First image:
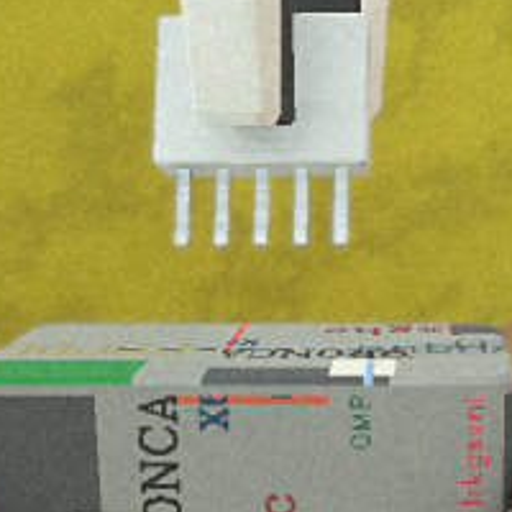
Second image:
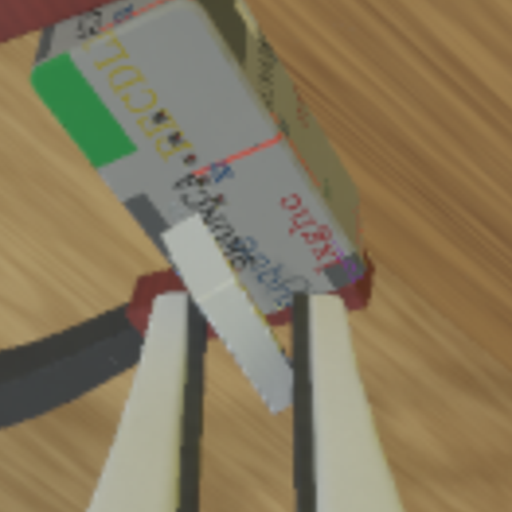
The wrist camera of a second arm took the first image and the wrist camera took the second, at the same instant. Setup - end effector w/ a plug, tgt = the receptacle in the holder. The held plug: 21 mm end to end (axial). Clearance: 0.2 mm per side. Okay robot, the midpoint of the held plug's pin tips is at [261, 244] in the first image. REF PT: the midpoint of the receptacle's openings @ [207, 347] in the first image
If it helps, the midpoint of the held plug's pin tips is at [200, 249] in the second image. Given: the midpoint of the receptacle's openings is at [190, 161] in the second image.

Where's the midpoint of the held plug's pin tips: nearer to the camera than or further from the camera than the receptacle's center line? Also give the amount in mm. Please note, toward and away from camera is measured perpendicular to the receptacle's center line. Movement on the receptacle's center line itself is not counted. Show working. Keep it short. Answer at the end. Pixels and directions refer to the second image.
The second image: leading end at [200, 249], receptacle at [190, 161]
The first image: leading end at [261, 244], receptacle at [207, 347]
Let g be the gap along the axis, d the offset away from the second image's camera, and s the offset to the right in the second image
s ≈ 1.8 mm
In the second image it looks 10.0 mm out along the axis: 0.61 g + 0.79 d - 0.01 s = 10.0
In the first image it looks 8.9 mm out along the axis: 0.98 g - 0.15 d + 0.16 s = 8.9
Solving: g = 9.6 mm, d = 5.3 mm
Answer: 5.3 mm further
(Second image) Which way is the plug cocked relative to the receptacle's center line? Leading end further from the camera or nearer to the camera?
further
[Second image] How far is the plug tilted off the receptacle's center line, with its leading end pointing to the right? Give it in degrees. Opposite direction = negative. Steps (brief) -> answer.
Leading end at [200, 249]
20 mm back along its center line: [254, 347]
If it were straight, that would be at [193, 378]
The difference has a component of 58.5 px to the right
At about 9.75 px/mm, that's 58.5 / 9.75 = 6.0 mm
Its back end leans asin(6.0 / 20) = 17° that way, so its leading end points to the left
Answer: -17
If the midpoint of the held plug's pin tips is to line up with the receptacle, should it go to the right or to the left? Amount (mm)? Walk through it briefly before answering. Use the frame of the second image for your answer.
Leading end at [200, 249], receptacle at [190, 161]
Gap along the axis ≈ 9.6 mm
Pushed straight in, it lands at [203, 196]
Its miss has a component of 15.2 px to the right
Scale that way ≈ 8.41 px/mm
Offset = 15.2 / 8.41 = 1.8 mm
Answer: 1.8 mm left
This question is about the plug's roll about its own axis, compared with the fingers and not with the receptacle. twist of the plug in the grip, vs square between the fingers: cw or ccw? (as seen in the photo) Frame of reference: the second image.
ccw
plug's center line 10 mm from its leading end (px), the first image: [264, 135]
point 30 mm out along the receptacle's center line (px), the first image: [193, 5]
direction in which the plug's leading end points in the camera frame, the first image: [0.00, 0.99, -0.15]
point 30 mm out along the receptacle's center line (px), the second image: [177, 345]
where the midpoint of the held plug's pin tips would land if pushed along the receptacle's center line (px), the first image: [264, 351]
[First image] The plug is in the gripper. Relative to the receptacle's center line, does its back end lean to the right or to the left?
right
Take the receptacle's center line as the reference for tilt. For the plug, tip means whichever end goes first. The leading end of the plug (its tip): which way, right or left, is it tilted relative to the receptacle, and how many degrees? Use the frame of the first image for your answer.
Left, 4°
